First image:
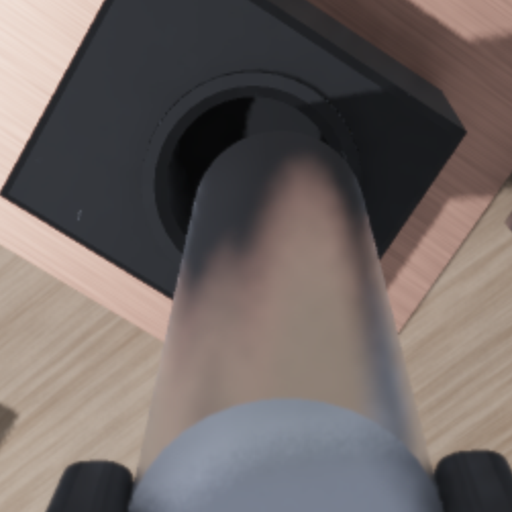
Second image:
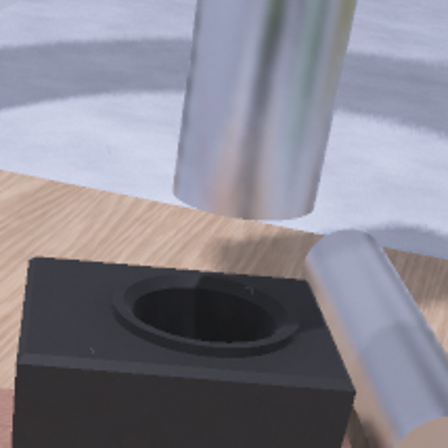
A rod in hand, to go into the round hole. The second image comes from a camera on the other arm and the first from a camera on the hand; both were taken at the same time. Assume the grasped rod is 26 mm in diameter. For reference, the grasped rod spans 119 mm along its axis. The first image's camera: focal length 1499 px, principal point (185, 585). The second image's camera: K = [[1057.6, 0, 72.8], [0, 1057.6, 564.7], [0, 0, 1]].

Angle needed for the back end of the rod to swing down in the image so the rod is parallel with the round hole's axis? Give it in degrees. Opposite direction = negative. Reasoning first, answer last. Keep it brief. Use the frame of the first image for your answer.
Tip at (278, 219)
50 mm back along its center line: (280, 312)
If it were straight, that would be at (280, 318)
The difference has a component of 6.2 px up in the image
At about 8.0 px/mm, that's 6.2 / 8.0 = 0.8 mm
Its back end leans asin(0.8 / 50) = 1° that way, so its tip points down in the image
Answer: 1

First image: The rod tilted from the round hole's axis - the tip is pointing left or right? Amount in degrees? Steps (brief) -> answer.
Tip at (278, 219)
50 mm back along its center line: (280, 312)
If it were straight, that would be at (280, 318)
The difference has a component of 0.8 px left
At about 8.25 px/mm, that's 0.8 / 8.25 = 0.1 mm
Its back end leans asin(0.1 / 50) = 0° that way
Answer: 0 degrees
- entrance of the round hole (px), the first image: (251, 187)
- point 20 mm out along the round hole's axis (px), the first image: (250, 216)
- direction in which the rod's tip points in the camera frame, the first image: [0.05, -0.44, 0.89]
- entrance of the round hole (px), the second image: (205, 306)
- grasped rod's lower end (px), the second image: (243, 197)
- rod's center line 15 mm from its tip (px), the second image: (257, 110)
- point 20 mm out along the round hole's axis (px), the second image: (223, 202)
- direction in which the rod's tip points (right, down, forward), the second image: [-0.08, 0.81, 0.59]
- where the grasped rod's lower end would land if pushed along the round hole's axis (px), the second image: (223, 303)
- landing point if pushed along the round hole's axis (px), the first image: (277, 188)
